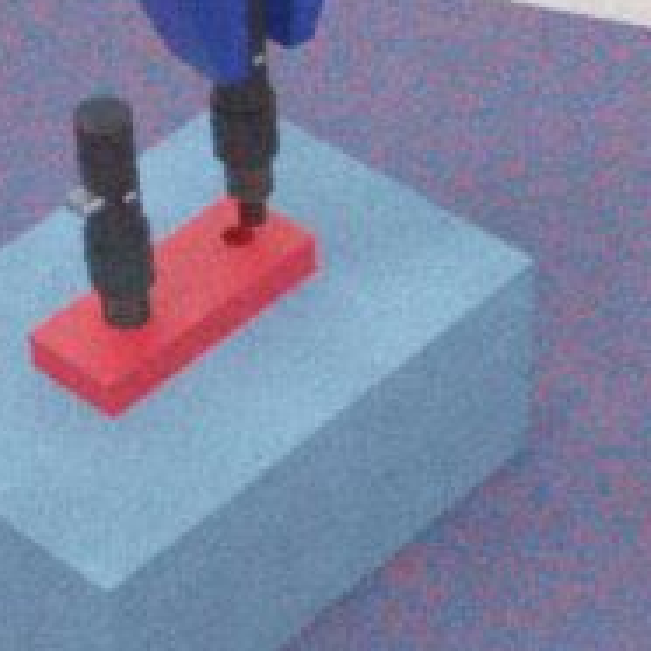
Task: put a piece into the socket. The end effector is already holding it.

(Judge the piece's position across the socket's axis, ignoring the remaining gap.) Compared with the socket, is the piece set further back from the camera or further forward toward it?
Further back
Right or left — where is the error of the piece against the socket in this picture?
Right
